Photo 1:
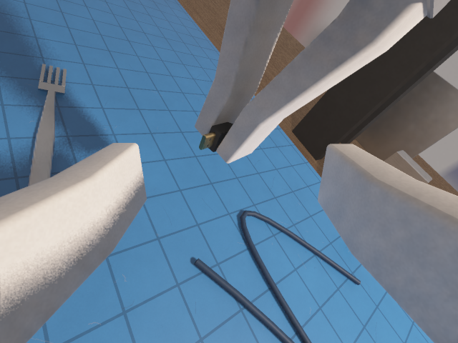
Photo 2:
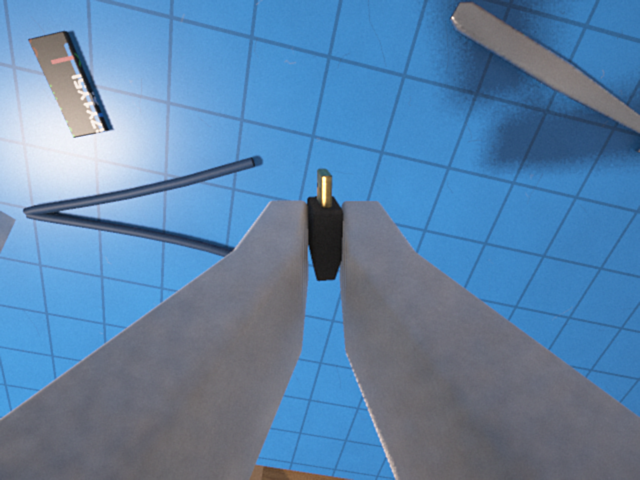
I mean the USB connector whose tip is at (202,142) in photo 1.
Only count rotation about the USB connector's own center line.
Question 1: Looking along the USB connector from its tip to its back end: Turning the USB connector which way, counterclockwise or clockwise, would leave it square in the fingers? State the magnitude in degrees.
Clockwise, 9.1°
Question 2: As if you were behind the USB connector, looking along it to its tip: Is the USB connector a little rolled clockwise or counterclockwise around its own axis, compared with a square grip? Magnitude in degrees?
Clockwise, 9.1°
